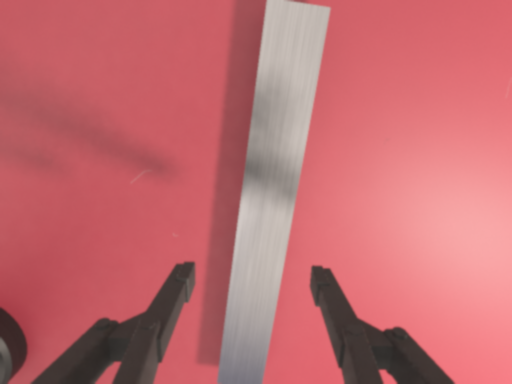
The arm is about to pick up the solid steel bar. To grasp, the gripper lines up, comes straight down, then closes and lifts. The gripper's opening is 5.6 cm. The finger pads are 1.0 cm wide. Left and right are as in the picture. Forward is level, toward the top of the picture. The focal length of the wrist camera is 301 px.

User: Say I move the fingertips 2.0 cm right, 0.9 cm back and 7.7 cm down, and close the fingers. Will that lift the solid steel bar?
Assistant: No.
